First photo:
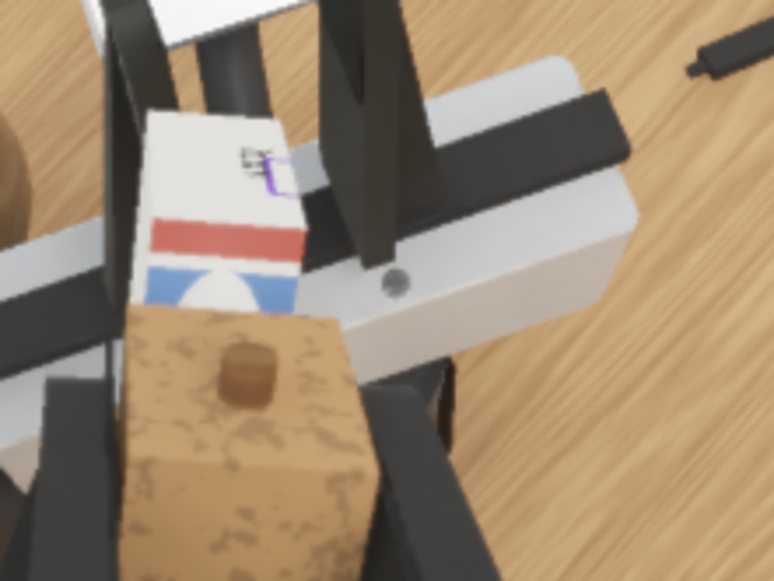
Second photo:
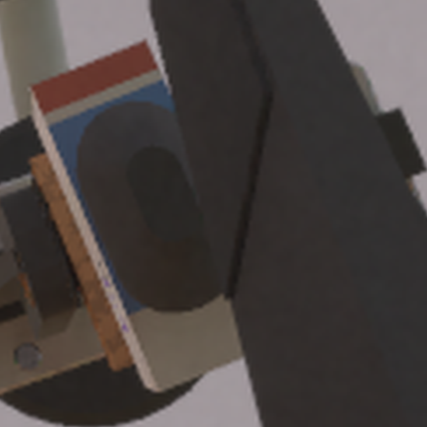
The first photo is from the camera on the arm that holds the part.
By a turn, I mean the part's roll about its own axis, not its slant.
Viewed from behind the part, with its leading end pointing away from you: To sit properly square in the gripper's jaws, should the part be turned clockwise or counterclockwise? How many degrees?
Counterclockwise, 2°

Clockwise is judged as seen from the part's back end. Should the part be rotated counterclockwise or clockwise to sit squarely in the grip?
Counterclockwise

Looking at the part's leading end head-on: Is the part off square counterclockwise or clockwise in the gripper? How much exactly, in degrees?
Counterclockwise, 2°
